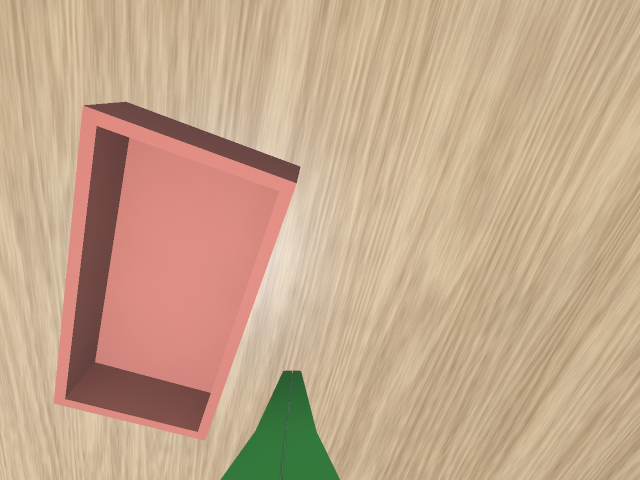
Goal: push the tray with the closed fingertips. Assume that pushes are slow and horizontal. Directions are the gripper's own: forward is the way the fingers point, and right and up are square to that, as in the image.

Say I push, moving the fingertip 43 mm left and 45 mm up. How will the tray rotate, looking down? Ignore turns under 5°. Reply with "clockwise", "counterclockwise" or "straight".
straight

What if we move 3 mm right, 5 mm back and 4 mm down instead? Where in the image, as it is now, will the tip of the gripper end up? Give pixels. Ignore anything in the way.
[299, 389]
